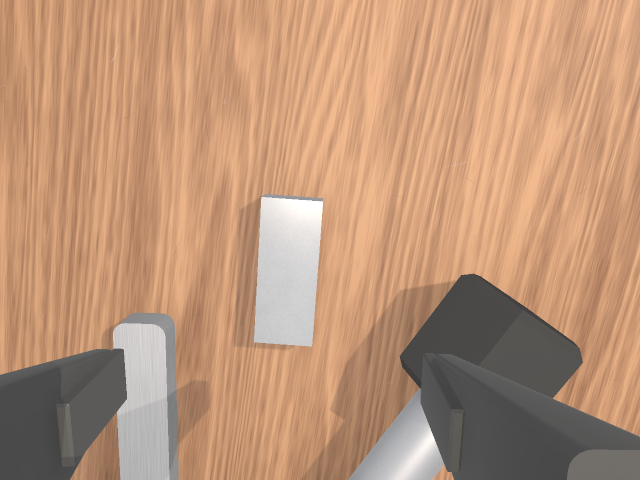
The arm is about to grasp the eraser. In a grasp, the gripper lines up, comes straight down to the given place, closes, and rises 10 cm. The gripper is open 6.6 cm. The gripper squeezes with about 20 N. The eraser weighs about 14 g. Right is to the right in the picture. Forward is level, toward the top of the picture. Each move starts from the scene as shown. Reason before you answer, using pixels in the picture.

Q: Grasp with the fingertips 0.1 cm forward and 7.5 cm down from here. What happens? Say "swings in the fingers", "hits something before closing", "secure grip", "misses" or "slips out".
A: Open fingertips: (207, 279) and (380, 282)
Their height above the table: 1.6 cm
Way in: clear.
Between the pads: nothing. They close 0.3 cm short of it.
Answer: misses

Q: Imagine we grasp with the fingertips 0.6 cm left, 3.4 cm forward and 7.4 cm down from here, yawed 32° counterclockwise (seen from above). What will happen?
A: Open fingertips: (199, 239) and (352, 145)
Their height above the table: 1.8 cm
Way in: clear.
Between the pads: nothing. They close 0.5 cm short of it.
Answer: The fingers miss it, and close on air.
